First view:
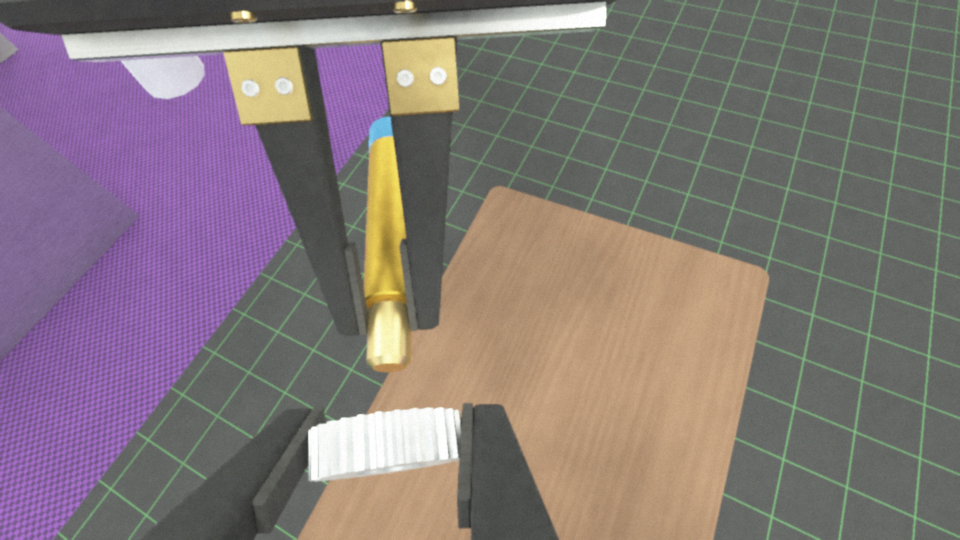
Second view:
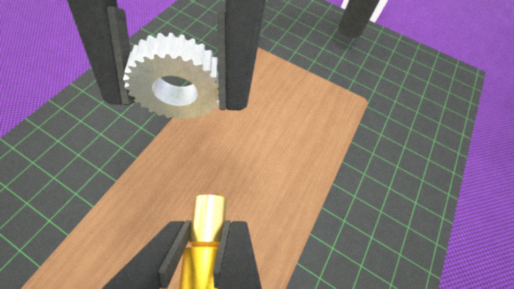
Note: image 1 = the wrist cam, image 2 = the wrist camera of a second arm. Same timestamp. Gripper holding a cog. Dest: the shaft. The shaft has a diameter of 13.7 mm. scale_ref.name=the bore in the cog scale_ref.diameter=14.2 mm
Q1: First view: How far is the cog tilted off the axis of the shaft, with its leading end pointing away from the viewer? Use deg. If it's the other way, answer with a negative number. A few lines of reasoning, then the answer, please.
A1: Leading end at (387,422)
10 mm back along its center line: (390,475)
If it were straight, that would be at (386,475)
The difference has a component of 0.2 px away from the viewer
At about 0.48 px/mm, that's 0.2 / 0.48 = 0.4 mm
Its back end leans asin(0.4 / 10) = 2° that way, so its leading end points toward the viewer
Final answer: -2

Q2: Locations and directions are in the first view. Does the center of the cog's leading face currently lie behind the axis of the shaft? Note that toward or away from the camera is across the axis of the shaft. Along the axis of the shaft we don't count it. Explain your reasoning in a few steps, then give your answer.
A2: The first view: leading end at (387,422), shaft at (389,367)
The second view: leading end at (175,91), shaft at (210,194)
Let g be the gap along the axis, d the offset away from the first view's camera, and s the offset to the right in the first view
s ≈ -0.3 mm
In the first view it looks 11.2 mm out along the axis: 0.96 g + 0.29 d = 11.2
In the second view it looks 32.3 mm out along the axis: 0.97 g - 0.24 d - 0.09 s = 32.3
Solving: g = 23.5 mm, d = -39.3 mm
Final answer: No
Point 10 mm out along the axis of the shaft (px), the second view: (212,172)
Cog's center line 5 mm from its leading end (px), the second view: (176,80)
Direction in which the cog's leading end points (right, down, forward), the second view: [0.06, 0.86, -0.50]
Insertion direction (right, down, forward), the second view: [0.00, 0.89, -0.45]
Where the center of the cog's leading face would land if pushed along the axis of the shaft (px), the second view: (163,158)
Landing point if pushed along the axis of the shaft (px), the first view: (388,317)
